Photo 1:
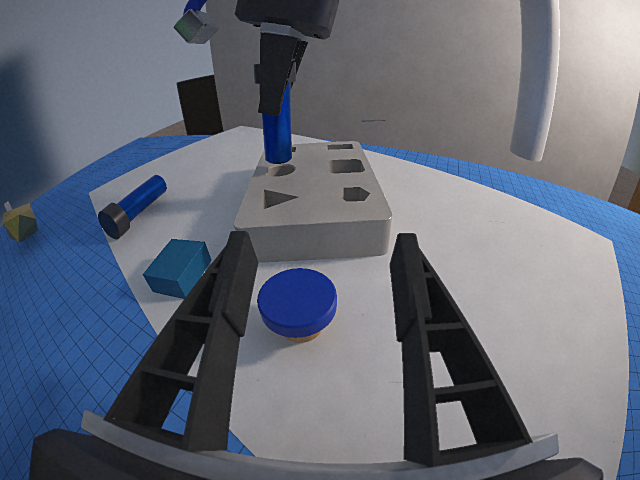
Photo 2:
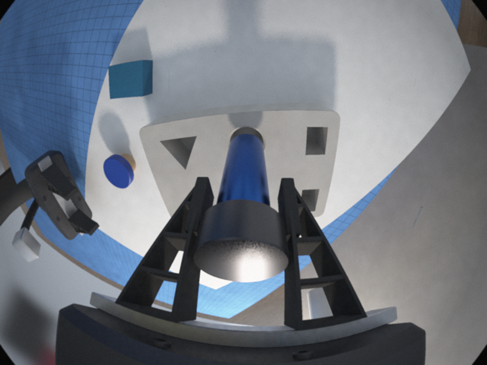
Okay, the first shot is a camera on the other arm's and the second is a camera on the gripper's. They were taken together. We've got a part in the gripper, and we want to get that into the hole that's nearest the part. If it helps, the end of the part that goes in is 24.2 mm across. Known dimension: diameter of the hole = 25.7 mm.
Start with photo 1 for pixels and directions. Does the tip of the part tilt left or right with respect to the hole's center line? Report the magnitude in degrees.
Left, 3.7°
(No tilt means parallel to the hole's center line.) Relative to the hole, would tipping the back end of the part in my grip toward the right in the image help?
No
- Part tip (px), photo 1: [278, 159]
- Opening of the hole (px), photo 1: [280, 169]
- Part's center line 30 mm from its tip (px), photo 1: [277, 127]
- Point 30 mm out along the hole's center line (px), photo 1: [276, 138]
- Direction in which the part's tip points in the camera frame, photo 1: [-0.01, 0.80, 0.60]
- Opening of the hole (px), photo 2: [246, 143]
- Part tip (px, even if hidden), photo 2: [246, 148]
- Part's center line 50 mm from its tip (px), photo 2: [243, 196]
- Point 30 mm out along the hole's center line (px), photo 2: [244, 162]
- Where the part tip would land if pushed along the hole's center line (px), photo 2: [246, 143]
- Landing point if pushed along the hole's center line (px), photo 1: [279, 169]
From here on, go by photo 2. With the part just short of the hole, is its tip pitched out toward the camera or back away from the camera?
Out toward the camera
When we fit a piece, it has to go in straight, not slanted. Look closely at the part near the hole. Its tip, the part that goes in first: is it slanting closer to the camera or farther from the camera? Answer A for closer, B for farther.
A
